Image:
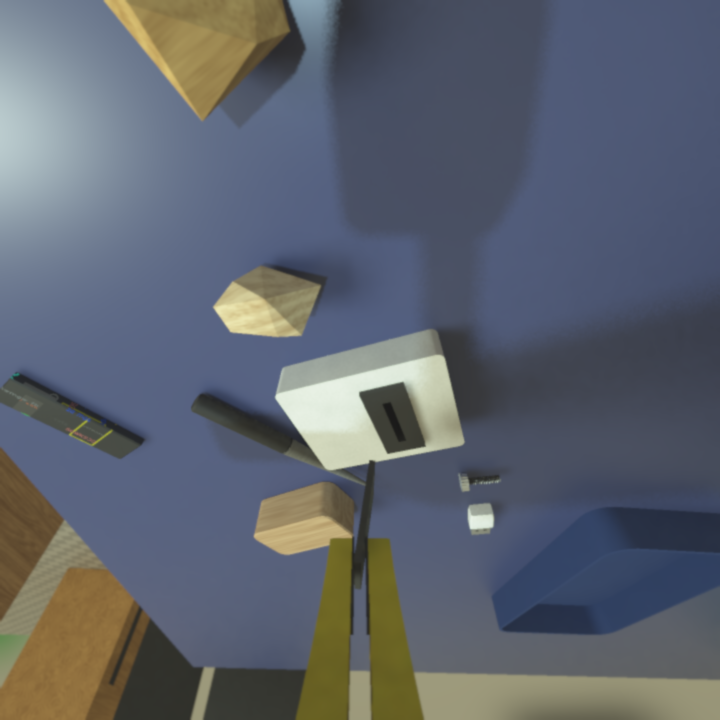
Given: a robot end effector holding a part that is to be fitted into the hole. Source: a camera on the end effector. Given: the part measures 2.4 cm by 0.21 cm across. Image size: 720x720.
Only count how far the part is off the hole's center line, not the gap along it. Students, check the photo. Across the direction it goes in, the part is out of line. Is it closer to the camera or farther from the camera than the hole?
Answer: Farther

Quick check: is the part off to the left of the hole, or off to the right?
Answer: It's off to the left.

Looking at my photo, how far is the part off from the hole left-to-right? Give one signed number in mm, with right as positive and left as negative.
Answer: -10.0 mm

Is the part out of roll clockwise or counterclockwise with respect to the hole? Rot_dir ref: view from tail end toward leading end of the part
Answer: clockwise

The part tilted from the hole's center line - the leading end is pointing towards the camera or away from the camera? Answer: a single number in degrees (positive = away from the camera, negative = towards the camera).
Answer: -1

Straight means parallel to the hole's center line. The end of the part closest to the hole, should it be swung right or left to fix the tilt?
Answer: It should be swung left.

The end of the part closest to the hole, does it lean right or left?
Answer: It leans right.

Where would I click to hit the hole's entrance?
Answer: x=394, y=423

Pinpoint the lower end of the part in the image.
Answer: x=371, y=478

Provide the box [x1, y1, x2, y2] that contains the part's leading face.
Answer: [368, 459, 375, 494]

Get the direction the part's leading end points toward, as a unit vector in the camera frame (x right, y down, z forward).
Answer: [0.15, -0.67, 0.73]

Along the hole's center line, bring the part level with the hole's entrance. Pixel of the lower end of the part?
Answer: x=370, y=428

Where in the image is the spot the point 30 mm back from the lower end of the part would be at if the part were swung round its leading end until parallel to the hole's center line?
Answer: x=374, y=569

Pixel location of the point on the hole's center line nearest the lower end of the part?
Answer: x=399, y=473
